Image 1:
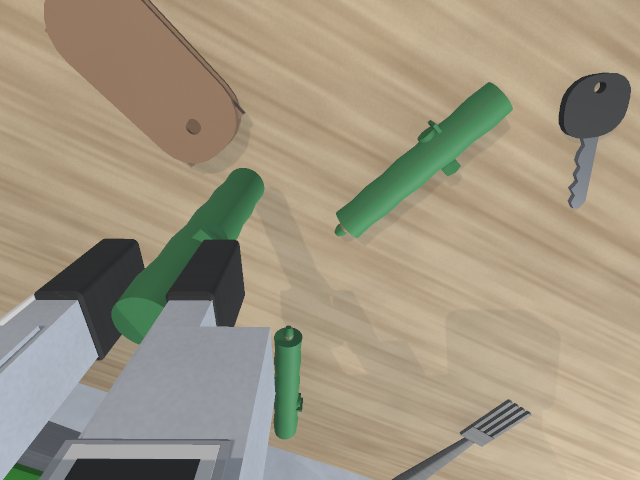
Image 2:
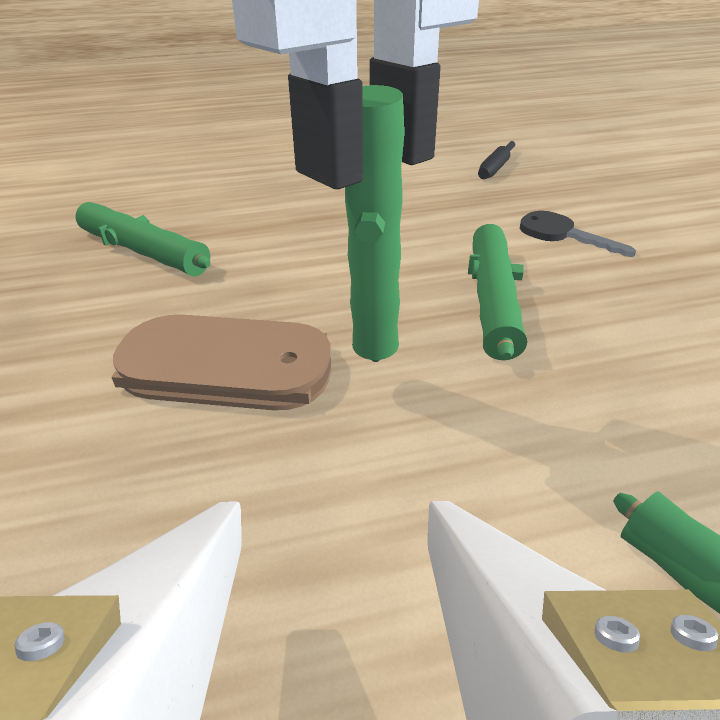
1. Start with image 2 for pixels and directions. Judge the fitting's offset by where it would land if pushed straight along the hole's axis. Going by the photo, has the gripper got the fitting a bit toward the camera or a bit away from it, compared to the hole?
A bit toward the camera, 5 mm.
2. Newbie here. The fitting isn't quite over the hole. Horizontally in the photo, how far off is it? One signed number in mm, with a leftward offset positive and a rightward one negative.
-27 mm
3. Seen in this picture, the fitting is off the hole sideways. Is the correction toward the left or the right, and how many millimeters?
Toward the left, 27 mm
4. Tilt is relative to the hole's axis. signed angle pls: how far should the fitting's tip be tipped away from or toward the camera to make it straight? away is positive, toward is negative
-4°
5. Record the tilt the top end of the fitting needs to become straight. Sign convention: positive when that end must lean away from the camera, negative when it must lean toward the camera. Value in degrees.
4°
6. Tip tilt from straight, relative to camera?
4° away from the camera.
